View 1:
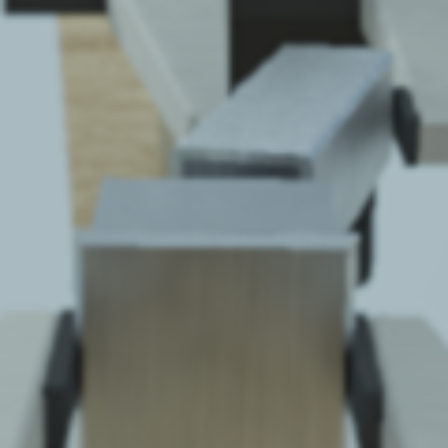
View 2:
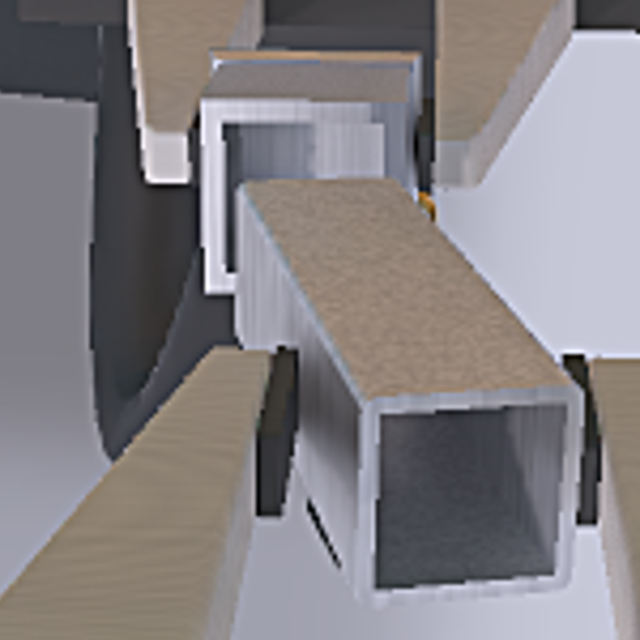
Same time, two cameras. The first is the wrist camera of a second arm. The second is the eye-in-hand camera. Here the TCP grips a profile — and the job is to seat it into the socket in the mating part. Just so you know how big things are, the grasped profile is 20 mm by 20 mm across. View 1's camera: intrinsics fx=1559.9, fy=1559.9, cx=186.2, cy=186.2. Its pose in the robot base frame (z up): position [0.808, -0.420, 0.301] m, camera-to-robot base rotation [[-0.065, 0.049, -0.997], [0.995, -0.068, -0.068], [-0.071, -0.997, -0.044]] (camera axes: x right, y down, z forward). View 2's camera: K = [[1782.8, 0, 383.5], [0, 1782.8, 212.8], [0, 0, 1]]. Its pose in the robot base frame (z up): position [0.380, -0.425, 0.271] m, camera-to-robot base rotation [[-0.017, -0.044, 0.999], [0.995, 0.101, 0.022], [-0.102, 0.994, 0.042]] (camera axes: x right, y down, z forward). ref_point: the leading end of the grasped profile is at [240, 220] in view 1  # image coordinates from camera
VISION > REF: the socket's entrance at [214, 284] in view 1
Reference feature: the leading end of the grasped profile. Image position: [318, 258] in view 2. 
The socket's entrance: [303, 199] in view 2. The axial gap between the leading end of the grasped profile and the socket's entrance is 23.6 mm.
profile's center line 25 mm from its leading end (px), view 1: [283, 169]
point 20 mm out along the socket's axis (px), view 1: [214, 228]
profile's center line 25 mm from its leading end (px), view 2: [364, 331]
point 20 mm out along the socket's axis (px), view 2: [291, 248]
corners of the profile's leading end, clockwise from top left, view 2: [237, 181], [401, 176], [394, 331], [235, 339]
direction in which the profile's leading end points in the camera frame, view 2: [-0.24, -0.30, 0.93]
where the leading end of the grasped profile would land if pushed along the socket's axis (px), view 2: [330, 198]
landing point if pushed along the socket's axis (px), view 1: [243, 285]

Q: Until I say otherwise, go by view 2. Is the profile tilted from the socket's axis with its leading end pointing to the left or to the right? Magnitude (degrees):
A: 15° left

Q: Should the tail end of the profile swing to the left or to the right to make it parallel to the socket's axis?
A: left

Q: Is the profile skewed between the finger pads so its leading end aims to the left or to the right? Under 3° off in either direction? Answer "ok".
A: left

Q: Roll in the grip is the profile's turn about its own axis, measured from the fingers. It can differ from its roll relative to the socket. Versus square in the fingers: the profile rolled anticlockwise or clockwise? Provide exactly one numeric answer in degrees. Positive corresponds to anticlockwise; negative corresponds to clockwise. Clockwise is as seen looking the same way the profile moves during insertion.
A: -1

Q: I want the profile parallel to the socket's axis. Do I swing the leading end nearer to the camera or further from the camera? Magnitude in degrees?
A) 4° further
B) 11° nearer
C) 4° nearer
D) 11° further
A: C

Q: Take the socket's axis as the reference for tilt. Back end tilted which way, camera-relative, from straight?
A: Toward the camera.

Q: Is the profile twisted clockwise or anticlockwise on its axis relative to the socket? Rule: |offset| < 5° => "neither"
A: neither

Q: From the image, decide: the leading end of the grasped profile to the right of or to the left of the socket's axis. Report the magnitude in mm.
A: 3.4 mm right

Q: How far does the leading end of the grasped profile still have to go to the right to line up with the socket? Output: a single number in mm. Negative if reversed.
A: -3.4

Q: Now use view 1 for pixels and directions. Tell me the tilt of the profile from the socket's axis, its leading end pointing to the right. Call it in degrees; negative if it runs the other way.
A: -16

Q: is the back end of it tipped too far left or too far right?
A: right
